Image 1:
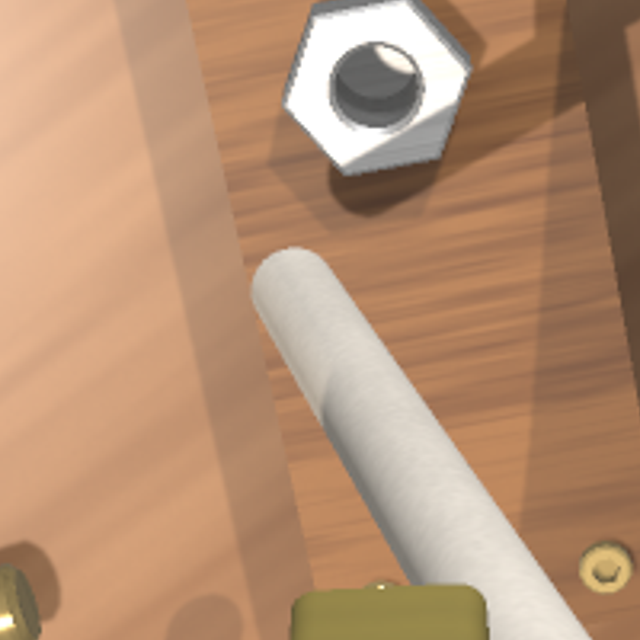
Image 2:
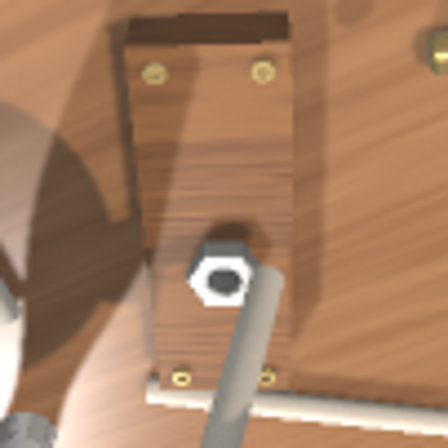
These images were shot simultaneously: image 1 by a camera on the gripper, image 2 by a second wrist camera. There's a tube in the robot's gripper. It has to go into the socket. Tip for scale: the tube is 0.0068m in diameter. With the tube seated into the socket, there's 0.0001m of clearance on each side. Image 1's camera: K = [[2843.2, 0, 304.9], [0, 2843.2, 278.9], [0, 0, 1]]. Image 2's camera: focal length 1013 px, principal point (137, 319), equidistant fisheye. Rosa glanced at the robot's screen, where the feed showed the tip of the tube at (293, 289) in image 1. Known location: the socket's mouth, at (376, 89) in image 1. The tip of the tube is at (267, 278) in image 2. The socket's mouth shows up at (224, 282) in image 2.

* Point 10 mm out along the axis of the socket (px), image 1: (376, 119)
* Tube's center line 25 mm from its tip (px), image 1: (345, 372)
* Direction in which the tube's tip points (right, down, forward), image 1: [-0.15, -0.24, 0.96]
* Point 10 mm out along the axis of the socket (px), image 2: (223, 313)
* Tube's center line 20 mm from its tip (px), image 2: (247, 350)
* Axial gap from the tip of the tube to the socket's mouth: 13.1 mm
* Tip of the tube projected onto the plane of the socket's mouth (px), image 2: (266, 238)
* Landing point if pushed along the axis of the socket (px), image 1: (297, 241)
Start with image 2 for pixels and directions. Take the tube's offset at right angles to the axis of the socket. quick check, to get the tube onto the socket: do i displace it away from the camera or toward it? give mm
away from the camera, 12.0 mm
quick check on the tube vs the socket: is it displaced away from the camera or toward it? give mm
toward the camera, 12.0 mm
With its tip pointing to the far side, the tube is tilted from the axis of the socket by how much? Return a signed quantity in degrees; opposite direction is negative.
-2
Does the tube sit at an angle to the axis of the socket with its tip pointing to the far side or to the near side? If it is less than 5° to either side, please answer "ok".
ok
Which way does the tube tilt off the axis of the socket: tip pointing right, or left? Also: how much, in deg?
11° right
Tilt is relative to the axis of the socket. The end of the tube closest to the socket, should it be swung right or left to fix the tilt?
It should be swung left.
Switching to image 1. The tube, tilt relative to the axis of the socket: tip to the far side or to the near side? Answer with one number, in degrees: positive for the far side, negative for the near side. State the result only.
4
